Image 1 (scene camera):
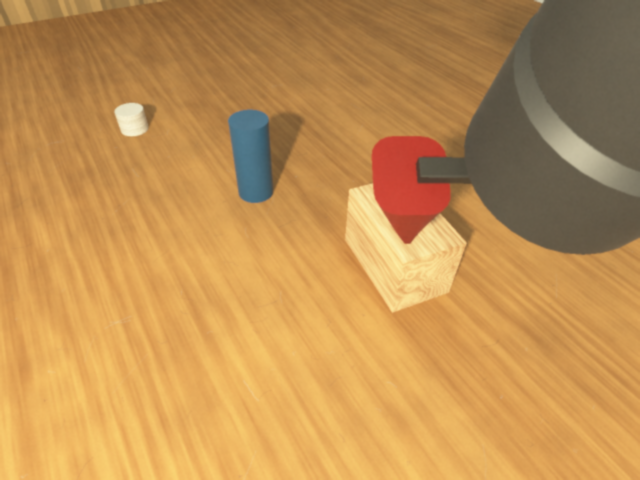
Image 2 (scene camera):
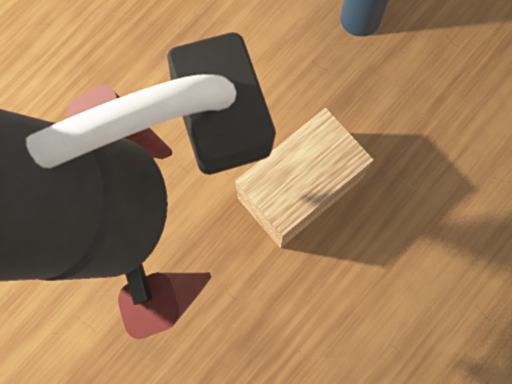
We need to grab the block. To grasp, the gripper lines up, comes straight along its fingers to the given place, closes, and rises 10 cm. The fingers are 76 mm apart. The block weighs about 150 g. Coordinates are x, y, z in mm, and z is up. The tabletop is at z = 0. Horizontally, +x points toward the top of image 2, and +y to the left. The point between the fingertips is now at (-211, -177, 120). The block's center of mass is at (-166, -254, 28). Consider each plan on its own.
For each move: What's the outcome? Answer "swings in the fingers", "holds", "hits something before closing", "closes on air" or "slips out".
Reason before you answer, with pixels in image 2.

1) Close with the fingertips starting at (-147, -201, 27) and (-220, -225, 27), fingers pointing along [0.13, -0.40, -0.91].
Open fingertips: (232, 156) and (263, 251)
Their height above the table: 27 mm
Way in: clear.
The fingers overlap it by 20 mm from their tips.
They meet a corner or a slope.
That's too steep for friction to hold.
Answer: slips out

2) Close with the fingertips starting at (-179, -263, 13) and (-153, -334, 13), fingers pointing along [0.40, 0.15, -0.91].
Open fingertips: (312, 201) and (403, 168)
Their height above the table: 13 mm
Way in: a finger hits the block at (318, 207).
Answer: hits something before closing

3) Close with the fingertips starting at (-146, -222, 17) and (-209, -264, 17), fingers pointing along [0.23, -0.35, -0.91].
Open fingertips: (259, 158) and (315, 239)
Their height above the table: 17 mm
Way in: clear.
The fingers overlap it by 46 mm from their tips.
Width at the pads: 54 mm
Once gripped, the pads press on it head-on.
Weight: about 150 g
Center of mass: (302, 180)
The pads can hold that.
Answer: holds

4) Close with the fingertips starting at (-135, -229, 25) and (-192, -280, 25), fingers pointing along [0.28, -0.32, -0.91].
Open fingertips: (269, 142) and (336, 215)
Their height above the table: 25 mm
Way in: clear.
The fingers overlap it by 38 mm from their tips.
Width at the pads: 51 mm
Once gripped, the pads press on it head-on.
Weight: about 150 g
Center of mass: (302, 180)
The pads can hold that.
Answer: holds

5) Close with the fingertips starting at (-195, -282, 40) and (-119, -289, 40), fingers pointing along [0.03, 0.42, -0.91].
Open fingertips: (343, 214) and (348, 115)
Their height above the table: 40 mm
Way in: clear.
The fingers overlap it by 21 mm from their tips.
They meet a corner or a slope.
That's too steep for friction to hold.
Answer: slips out
